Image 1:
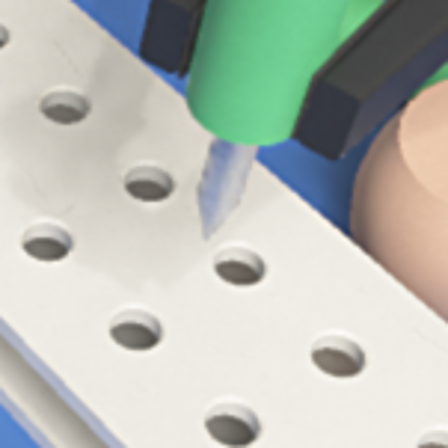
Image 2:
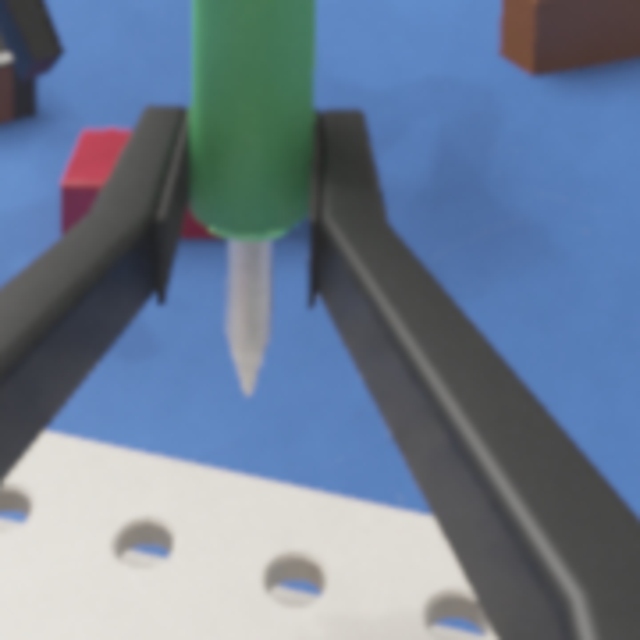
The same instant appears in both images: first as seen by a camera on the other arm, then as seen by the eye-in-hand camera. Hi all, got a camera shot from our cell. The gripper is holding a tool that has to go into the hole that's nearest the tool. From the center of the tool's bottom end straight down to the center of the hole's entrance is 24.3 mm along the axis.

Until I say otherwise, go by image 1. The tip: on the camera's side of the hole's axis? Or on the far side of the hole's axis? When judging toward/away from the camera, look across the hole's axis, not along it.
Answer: camera's side

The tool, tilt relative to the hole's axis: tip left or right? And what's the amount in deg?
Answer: 0.0°

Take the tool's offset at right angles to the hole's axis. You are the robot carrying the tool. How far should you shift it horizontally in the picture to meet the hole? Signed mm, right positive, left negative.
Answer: -6 mm

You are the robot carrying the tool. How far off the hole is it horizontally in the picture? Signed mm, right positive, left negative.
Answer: +6 mm
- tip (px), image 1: [206, 238]
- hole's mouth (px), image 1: [136, 327]
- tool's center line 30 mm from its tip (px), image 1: [258, 62]
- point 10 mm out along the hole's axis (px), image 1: [147, 282]
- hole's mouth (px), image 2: [296, 578]
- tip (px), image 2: [248, 393]
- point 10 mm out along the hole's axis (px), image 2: [298, 504]
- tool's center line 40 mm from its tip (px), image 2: [253, 73]
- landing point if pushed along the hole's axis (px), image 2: [245, 575]
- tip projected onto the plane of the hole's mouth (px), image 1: [172, 351]
